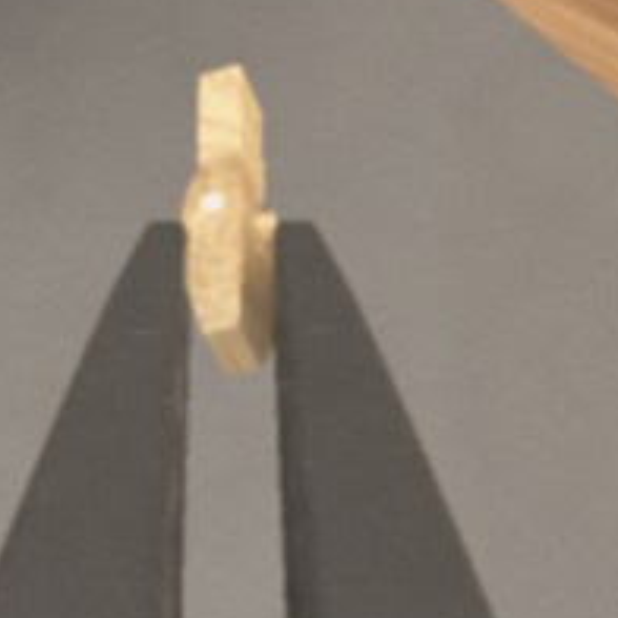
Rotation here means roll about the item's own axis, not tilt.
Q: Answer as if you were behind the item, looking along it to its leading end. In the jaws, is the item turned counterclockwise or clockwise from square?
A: counterclockwise
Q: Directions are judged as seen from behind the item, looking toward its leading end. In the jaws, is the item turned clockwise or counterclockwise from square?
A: counterclockwise
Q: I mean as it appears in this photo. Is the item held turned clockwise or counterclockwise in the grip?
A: counterclockwise
